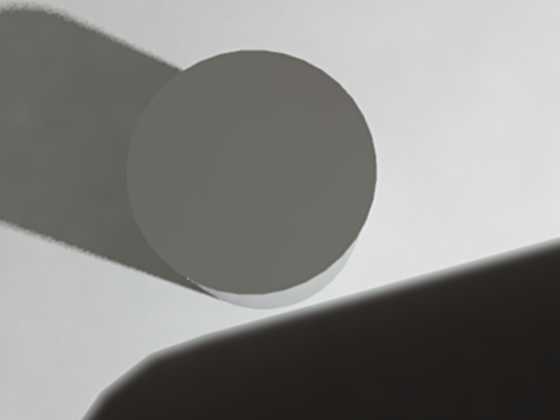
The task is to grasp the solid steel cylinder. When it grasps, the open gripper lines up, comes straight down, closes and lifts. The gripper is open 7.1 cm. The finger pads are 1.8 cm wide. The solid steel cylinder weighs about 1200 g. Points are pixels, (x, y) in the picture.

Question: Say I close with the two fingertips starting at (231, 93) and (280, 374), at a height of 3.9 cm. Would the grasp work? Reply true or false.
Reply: false
